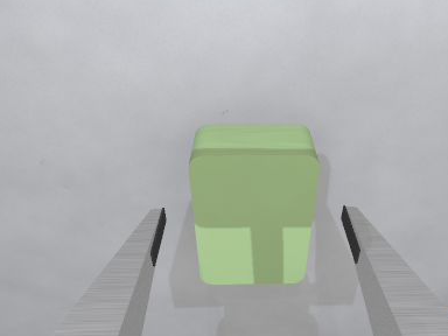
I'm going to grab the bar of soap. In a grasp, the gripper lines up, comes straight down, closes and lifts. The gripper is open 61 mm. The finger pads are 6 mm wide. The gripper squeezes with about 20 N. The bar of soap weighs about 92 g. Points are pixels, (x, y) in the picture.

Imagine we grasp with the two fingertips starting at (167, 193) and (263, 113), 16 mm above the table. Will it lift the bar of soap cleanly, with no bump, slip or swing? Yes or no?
No
